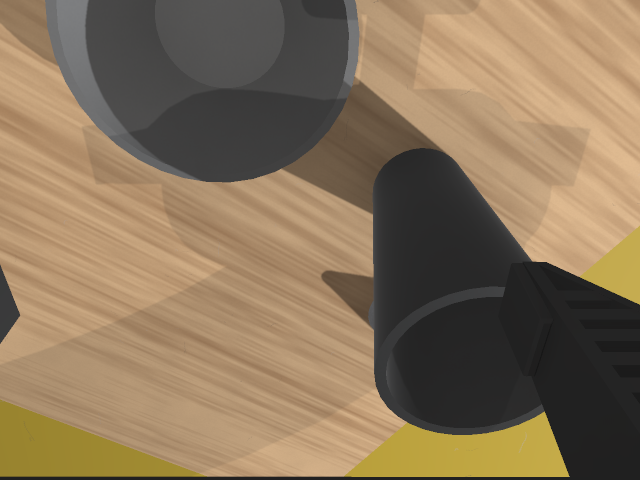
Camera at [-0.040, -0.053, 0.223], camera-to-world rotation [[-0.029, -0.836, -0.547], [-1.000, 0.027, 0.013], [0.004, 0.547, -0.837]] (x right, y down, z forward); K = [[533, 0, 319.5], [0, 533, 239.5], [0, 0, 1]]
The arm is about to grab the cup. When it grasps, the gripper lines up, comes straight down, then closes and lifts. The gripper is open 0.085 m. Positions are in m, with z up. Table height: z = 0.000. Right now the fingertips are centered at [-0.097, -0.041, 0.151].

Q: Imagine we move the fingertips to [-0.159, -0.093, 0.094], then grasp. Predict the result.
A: It's held firmly, and lifts cleanly.

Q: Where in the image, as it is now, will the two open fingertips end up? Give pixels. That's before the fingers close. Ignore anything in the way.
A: [323, 325] and [585, 325]

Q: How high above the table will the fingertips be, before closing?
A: 0.094 m

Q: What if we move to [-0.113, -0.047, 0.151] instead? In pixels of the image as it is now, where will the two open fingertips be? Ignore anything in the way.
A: [74, 354] and [523, 355]

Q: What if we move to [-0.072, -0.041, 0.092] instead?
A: [92, 50] and [448, 52]

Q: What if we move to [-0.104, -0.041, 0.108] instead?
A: [104, 202] and [448, 203]

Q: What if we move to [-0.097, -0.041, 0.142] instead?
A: [34, 259] and [489, 261]

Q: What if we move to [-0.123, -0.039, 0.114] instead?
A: [109, 276] and [440, 277]

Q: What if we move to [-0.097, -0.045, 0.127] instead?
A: [90, 216] and [492, 218]
